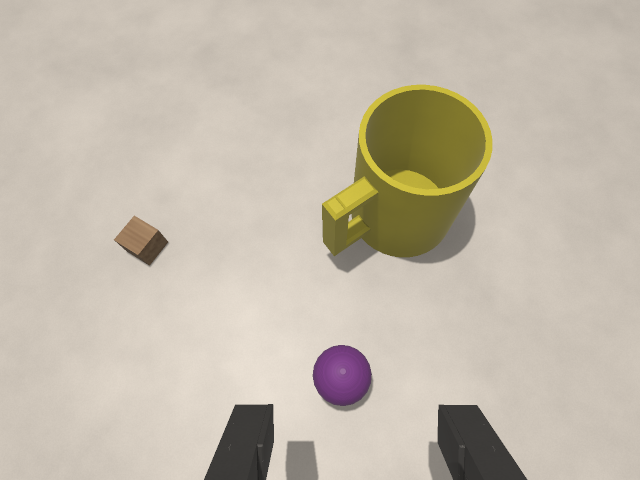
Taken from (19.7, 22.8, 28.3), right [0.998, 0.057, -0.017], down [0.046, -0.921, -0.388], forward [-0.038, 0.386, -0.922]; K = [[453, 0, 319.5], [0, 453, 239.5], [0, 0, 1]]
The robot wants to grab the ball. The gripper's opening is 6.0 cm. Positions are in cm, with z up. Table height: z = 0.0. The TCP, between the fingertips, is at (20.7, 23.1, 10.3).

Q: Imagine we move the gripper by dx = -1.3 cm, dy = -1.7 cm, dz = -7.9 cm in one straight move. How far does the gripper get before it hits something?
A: All the way

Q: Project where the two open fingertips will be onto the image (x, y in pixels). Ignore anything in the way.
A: (261, 459) and (378, 459)

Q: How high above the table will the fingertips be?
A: 2.4 cm

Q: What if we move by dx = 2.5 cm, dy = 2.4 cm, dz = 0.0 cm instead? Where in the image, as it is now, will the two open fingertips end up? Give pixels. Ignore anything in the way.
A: (344, 359) and (501, 359)

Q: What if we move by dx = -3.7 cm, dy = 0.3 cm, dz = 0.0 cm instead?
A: (176, 408) and (337, 408)

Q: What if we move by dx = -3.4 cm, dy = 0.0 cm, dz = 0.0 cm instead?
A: (182, 416) and (344, 417)

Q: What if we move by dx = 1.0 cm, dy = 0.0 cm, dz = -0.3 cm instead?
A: (301, 424) and (463, 424)
